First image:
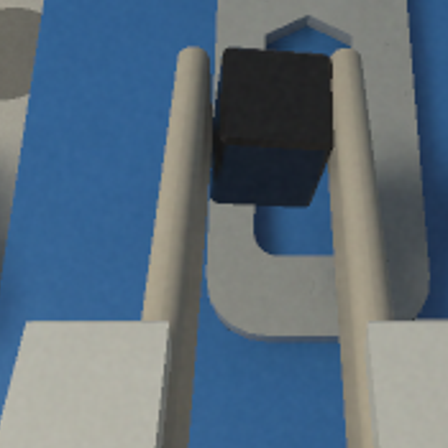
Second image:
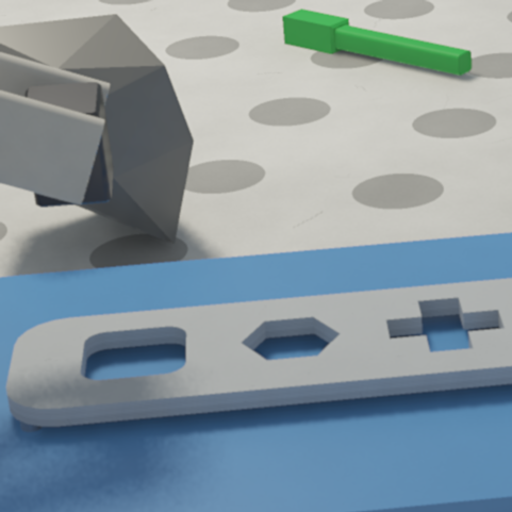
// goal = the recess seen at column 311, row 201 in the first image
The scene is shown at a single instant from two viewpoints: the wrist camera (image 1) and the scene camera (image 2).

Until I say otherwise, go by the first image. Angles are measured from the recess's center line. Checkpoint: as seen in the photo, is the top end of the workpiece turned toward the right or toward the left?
right
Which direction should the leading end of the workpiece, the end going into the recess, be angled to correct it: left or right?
right
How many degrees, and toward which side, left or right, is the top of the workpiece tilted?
6.9 degrees, right
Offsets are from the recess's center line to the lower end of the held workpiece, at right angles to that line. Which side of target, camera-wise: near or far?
Near.
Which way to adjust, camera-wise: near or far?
Far.
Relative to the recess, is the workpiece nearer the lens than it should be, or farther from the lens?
Nearer
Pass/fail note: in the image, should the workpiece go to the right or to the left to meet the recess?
To the right
